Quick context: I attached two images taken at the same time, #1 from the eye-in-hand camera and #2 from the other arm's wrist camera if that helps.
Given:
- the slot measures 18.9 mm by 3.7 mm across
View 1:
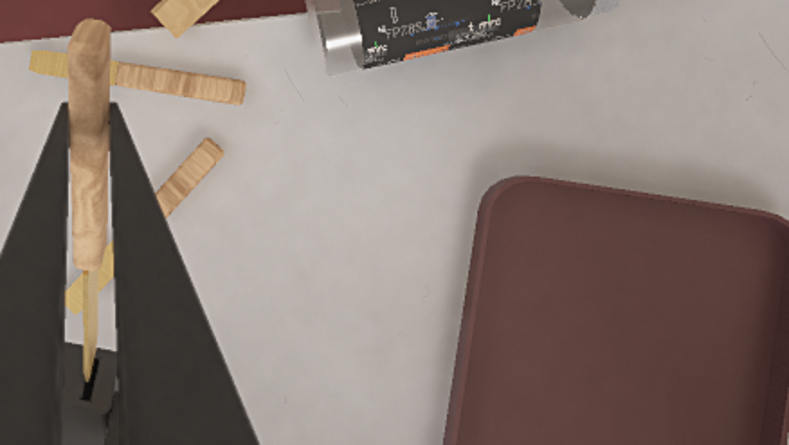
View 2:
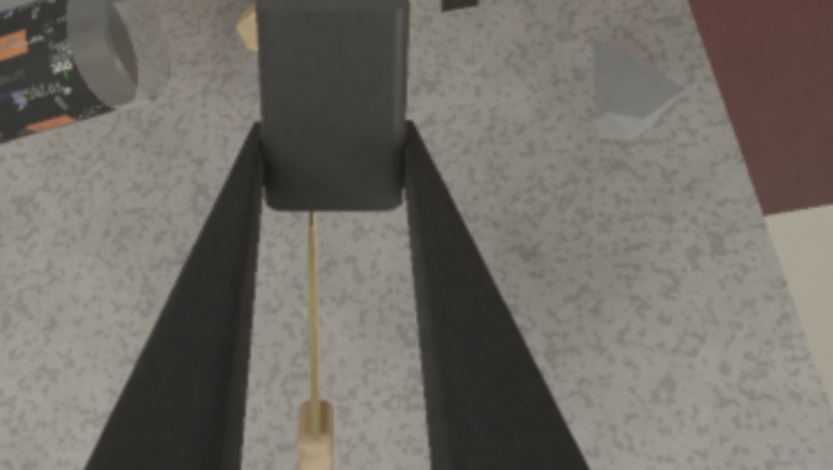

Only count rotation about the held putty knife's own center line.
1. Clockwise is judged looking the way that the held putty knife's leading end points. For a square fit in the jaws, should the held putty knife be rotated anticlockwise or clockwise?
Anticlockwise

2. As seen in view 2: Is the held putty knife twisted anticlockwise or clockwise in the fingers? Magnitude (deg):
Anticlockwise, 12°

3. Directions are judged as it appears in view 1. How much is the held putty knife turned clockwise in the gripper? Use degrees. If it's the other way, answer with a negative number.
12
